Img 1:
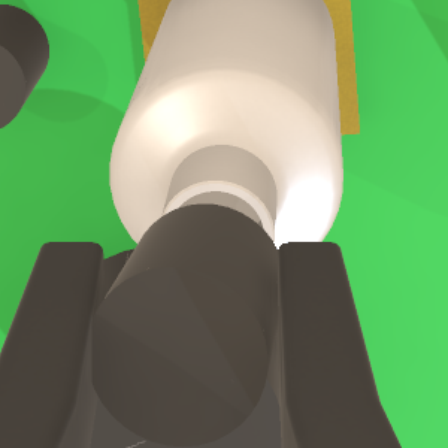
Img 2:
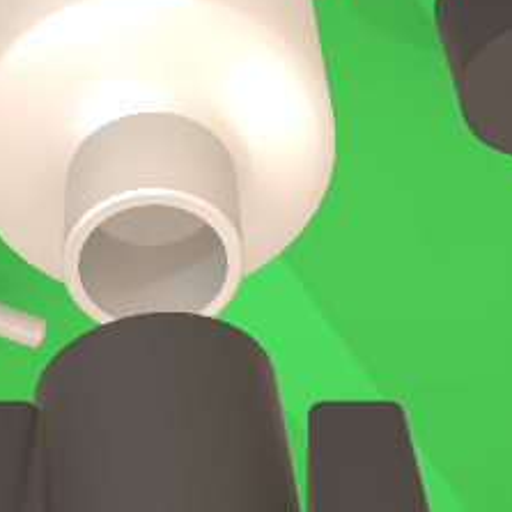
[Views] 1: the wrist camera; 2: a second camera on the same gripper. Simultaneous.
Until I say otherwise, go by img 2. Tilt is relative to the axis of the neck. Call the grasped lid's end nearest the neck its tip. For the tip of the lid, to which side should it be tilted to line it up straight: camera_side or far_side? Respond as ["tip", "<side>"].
["tip", "far_side"]

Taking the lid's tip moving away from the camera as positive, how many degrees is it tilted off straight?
-8.3°

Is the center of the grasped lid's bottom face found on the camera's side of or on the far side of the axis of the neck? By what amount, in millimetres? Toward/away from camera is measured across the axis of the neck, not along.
2 mm to the far side

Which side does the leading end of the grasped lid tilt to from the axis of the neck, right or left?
left

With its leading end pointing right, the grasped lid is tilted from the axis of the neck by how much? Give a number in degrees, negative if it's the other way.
-4.1

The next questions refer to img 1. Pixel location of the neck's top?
[216, 235]

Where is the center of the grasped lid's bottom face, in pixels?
[207, 280]

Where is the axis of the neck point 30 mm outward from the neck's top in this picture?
[197, 354]

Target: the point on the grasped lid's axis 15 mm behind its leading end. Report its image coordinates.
[188, 326]

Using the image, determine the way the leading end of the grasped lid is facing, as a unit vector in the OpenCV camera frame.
[0.13, -0.07, 0.99]

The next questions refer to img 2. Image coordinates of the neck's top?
[153, 266]

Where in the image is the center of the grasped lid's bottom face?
[155, 395]

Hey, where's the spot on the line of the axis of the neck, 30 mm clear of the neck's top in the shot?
[157, 505]

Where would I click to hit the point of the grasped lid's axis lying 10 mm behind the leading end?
[166, 493]

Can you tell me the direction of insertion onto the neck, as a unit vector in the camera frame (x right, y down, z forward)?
[-0.06, -0.43, 0.90]

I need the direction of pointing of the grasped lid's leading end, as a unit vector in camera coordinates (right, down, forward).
[-0.13, -0.56, 0.82]

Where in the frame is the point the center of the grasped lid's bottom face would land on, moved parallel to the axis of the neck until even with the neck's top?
[153, 280]

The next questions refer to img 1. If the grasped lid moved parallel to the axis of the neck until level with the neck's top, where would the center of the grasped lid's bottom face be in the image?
[216, 224]
